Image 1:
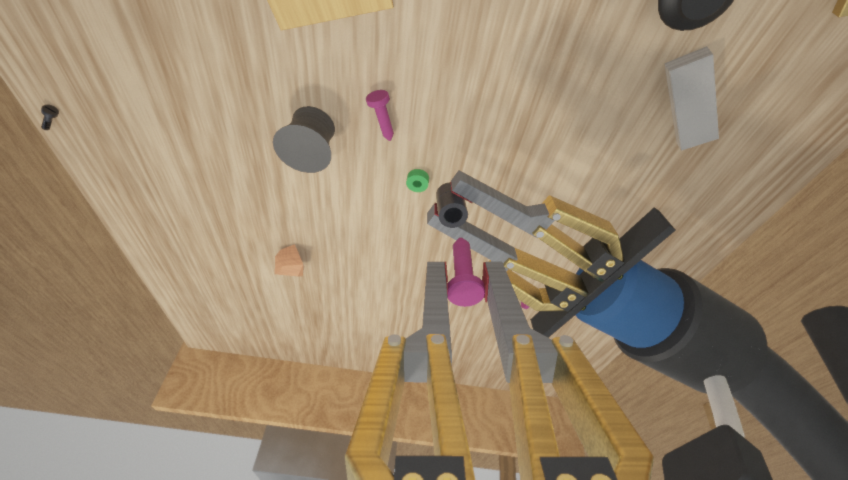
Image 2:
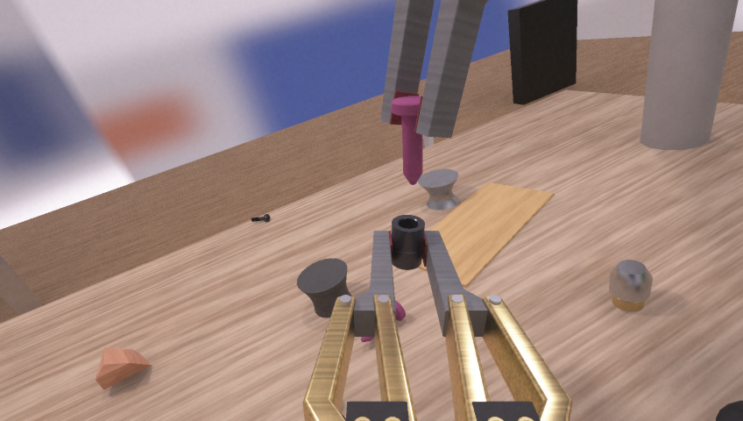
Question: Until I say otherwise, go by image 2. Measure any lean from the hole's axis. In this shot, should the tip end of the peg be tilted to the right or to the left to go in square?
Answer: It should be tilted to the left.
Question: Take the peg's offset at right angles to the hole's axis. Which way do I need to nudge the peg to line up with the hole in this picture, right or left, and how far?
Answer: Left, 1 mm
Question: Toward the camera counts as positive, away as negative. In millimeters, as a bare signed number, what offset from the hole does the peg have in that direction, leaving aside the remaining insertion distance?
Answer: 1
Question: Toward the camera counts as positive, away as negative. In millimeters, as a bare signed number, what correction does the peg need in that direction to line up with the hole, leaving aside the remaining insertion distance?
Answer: -1
